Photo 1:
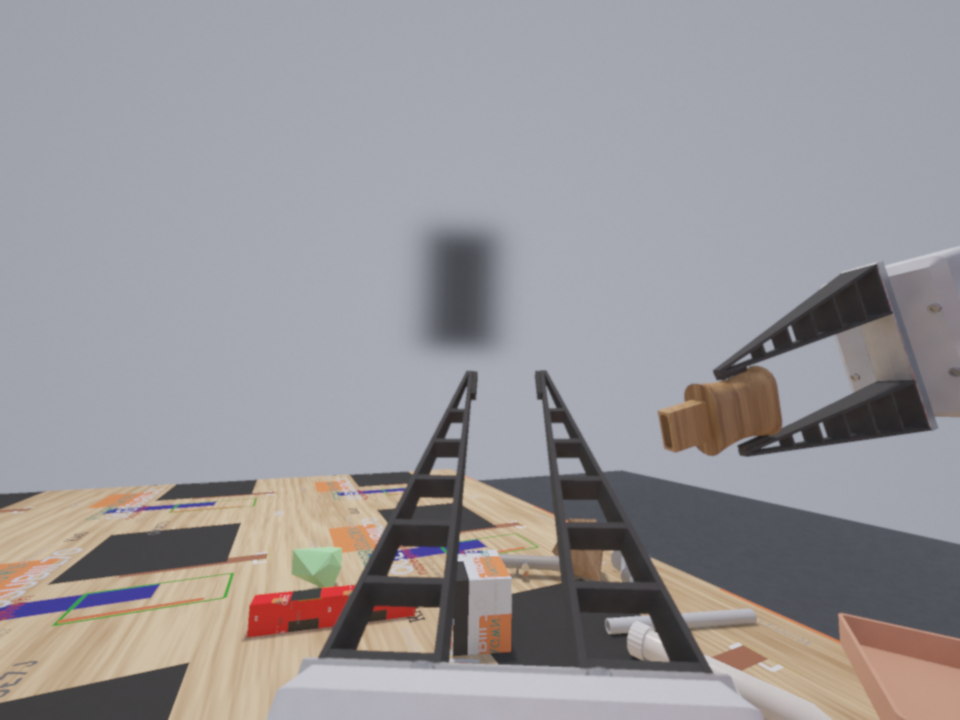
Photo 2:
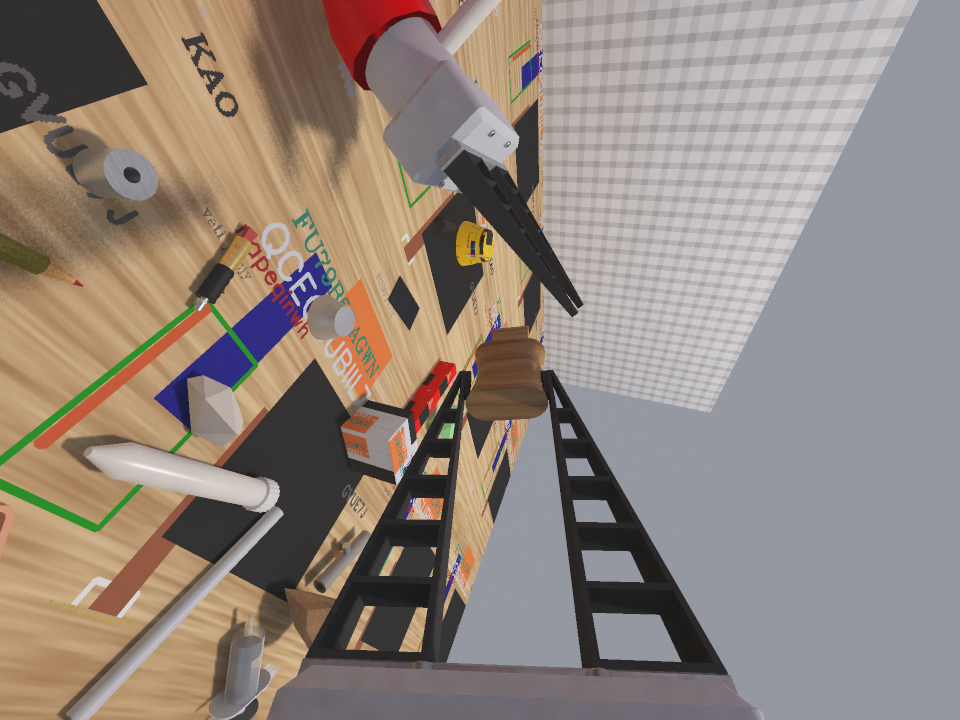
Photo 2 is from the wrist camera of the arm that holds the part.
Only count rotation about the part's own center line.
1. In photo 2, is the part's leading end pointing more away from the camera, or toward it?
away
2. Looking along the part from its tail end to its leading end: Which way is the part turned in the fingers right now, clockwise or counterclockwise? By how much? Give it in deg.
counterclockwise, 8°
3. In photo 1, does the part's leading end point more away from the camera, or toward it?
toward
